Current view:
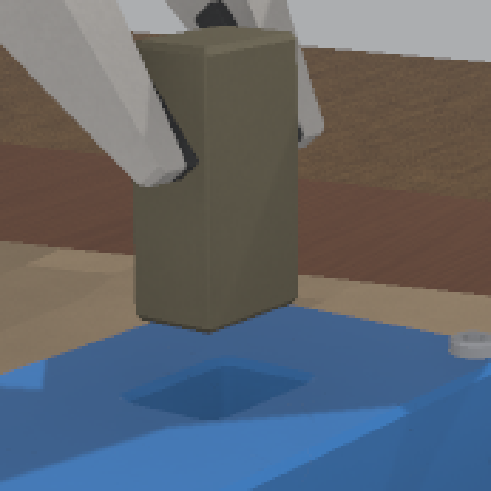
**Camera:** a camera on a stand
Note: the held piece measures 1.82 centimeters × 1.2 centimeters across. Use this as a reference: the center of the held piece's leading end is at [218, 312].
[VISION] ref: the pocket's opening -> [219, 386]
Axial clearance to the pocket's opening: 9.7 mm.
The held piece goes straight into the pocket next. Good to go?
Yes. It's lined up and straight, so push it straight in.
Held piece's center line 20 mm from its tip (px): [216, 155]
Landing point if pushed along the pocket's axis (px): [219, 386]
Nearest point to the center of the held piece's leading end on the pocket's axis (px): [218, 312]
